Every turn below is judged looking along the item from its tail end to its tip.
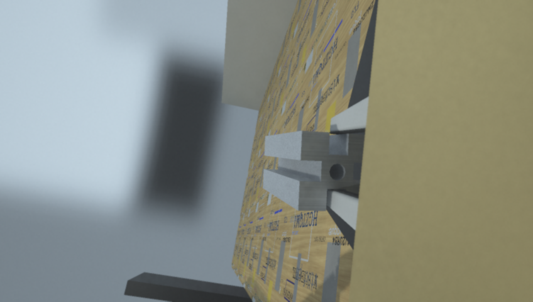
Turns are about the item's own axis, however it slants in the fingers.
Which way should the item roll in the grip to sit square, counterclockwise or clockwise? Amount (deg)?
Clockwise, 3°
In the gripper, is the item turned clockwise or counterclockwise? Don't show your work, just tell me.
Counterclockwise
